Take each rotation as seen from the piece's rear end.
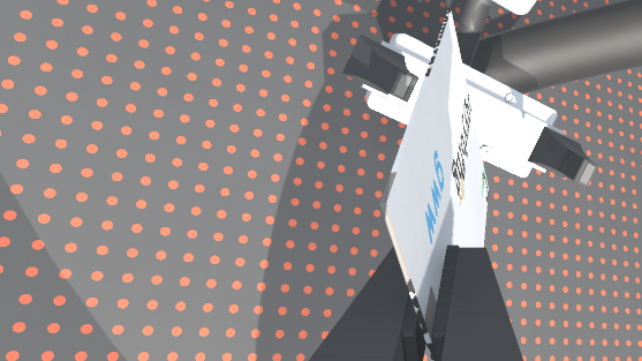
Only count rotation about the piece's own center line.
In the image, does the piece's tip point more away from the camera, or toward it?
Away
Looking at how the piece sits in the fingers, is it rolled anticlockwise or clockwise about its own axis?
Anticlockwise
